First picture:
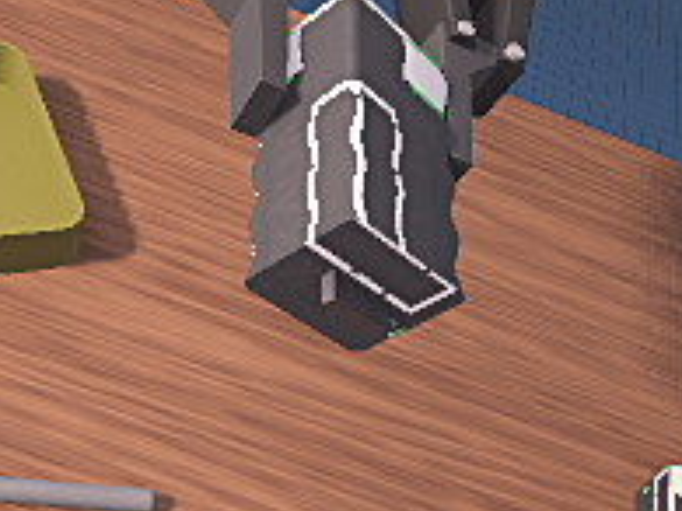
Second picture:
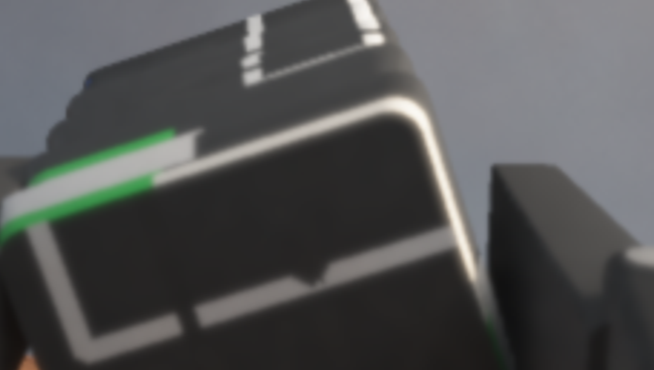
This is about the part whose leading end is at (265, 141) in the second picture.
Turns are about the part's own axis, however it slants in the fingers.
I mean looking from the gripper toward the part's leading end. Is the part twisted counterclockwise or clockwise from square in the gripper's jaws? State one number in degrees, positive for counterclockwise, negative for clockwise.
19
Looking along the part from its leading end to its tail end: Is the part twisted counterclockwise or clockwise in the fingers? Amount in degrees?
19 degrees clockwise
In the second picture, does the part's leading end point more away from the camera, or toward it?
away
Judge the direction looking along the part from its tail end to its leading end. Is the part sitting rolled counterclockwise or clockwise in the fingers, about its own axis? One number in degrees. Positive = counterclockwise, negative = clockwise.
19
